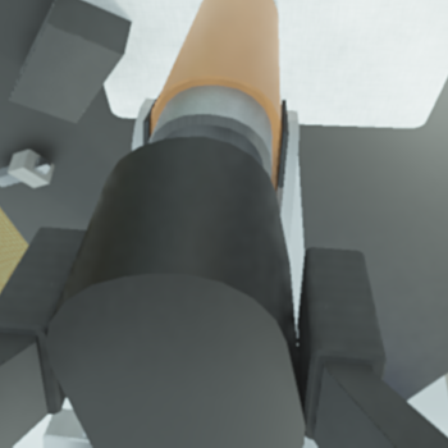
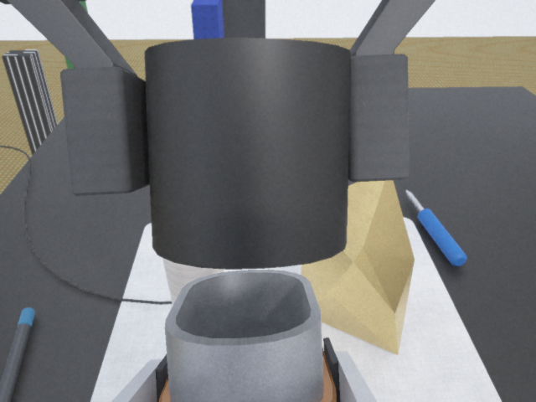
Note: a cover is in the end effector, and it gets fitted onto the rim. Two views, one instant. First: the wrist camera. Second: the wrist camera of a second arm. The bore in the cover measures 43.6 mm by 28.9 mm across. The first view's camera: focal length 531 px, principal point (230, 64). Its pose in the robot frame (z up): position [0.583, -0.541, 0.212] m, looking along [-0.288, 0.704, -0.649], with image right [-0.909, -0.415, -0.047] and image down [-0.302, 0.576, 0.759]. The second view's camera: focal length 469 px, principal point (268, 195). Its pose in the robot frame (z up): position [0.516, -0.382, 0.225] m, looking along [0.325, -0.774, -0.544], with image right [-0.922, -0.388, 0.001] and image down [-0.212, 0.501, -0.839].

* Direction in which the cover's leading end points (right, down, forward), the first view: [0.03, -0.42, 0.91]
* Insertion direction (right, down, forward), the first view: [0.08, -0.39, 0.92]
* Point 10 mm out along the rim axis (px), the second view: (242, 247)
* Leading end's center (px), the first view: (200, 238)
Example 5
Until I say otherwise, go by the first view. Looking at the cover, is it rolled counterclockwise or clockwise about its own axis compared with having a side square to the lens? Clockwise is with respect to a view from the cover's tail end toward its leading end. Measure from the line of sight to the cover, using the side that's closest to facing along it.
Counterclockwise
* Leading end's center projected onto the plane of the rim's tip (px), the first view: (207, 197)
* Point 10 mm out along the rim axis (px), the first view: (201, 229)
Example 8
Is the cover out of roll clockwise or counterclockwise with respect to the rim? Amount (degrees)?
Counterclockwise, 13°
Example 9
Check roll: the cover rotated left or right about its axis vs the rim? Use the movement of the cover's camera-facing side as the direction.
Left
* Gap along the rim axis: 13.0 mm
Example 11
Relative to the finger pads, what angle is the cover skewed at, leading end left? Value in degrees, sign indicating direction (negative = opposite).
3
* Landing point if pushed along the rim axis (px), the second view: (245, 298)
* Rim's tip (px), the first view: (207, 198)
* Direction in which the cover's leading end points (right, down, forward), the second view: [0.00, 0.99, 0.15]
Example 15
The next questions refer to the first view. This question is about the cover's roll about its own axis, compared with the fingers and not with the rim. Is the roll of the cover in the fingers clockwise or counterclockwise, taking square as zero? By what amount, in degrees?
Counterclockwise, 13°
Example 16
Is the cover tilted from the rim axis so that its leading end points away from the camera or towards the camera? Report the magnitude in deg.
Towards, 2°
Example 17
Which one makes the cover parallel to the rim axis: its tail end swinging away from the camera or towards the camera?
Towards
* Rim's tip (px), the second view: (244, 298)
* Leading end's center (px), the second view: (241, 232)
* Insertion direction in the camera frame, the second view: [0.05, 0.99, 0.11]
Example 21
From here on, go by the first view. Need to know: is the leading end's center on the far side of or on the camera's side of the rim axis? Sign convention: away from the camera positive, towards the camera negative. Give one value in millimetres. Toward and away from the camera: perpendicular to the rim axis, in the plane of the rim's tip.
-0.2
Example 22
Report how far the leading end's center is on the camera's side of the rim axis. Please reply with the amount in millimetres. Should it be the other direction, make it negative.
0.2
